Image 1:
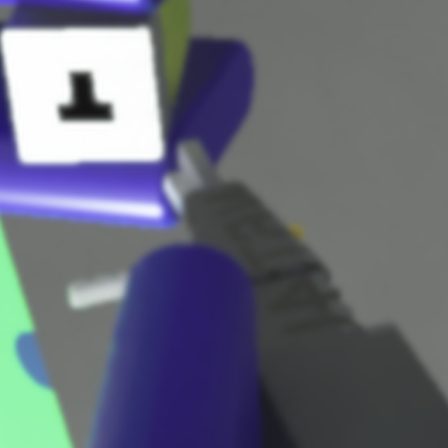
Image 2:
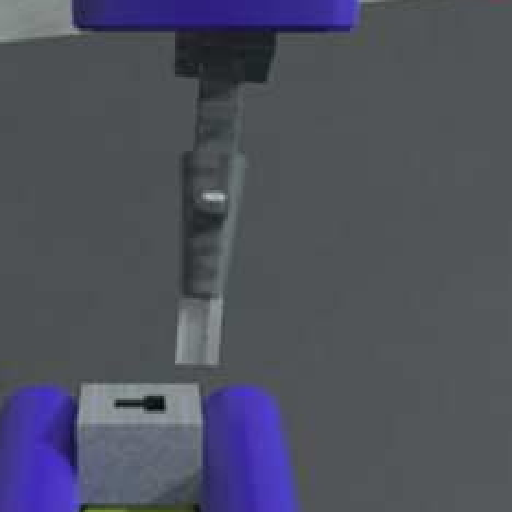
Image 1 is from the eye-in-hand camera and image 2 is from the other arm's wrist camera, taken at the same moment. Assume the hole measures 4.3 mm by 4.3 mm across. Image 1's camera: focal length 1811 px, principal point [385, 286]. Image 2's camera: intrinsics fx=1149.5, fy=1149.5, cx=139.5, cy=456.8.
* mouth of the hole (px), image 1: [83, 96]
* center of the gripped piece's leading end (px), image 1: [188, 162]
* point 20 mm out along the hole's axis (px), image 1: [37, 240]
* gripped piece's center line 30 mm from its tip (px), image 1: [335, 412]
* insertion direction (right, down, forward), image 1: [0.01, -0.54, 0.84]
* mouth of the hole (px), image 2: [140, 403]
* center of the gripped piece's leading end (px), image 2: [195, 366]
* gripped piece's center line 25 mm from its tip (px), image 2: [219, 93]
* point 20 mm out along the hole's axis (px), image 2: [140, 164]
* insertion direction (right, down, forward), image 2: [0.00, 0.92, 0.38]
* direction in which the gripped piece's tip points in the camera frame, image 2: [-0.09, 1.00, -0.01]
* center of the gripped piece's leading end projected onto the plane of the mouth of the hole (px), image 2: [195, 376]
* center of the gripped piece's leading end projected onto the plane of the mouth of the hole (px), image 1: [189, 155]
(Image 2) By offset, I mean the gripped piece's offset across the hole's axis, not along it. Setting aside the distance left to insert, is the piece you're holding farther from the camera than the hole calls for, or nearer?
Farther
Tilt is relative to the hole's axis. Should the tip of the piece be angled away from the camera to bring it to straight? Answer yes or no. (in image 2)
yes
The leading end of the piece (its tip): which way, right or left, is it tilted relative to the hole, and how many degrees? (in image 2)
Left, 4°
